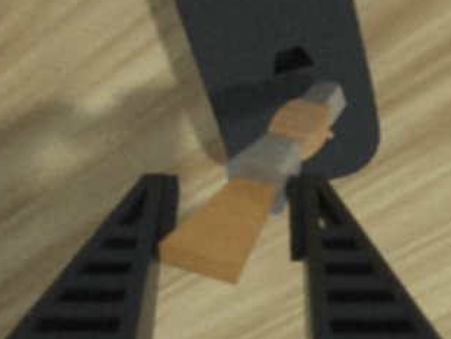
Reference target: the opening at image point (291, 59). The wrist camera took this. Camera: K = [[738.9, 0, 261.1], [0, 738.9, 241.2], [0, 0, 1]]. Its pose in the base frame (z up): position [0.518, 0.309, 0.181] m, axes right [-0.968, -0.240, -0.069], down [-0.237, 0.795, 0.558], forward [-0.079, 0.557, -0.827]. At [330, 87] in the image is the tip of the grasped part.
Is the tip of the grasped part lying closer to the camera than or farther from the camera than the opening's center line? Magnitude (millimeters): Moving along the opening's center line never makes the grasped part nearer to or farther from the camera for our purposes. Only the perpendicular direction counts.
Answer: Farther, 2.1 mm

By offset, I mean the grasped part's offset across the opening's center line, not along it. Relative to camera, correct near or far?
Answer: Near

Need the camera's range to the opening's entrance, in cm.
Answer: 17.1 cm

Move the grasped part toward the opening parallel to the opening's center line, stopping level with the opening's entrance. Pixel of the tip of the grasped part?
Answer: [330, 69]

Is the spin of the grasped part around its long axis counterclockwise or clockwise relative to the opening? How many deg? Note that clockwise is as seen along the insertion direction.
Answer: Clockwise, 17°

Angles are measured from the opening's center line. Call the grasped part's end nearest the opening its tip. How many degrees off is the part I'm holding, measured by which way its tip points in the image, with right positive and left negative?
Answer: 20°

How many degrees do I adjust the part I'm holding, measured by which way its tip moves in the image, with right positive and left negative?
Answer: -20°

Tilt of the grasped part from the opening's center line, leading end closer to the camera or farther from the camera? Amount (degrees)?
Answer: Closer, 6°

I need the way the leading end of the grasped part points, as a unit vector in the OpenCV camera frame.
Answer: [0.40, -0.60, 0.69]

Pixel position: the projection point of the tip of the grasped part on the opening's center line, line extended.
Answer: [289, 76]

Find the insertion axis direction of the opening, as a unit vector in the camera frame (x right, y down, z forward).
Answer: [0.07, -0.56, 0.83]

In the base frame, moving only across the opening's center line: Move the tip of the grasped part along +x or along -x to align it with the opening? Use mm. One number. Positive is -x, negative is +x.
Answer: -9.1

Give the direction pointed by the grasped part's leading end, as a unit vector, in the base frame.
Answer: [-0.30, -0.18, -0.93]

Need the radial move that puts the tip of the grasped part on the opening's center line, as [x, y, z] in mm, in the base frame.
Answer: [9.1, 0.1, 0.0]

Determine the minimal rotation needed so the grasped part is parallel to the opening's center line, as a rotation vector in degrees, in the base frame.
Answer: [11, -18, 0]

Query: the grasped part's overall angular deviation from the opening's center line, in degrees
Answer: 21°

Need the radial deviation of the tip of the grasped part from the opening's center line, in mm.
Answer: 9.1 mm
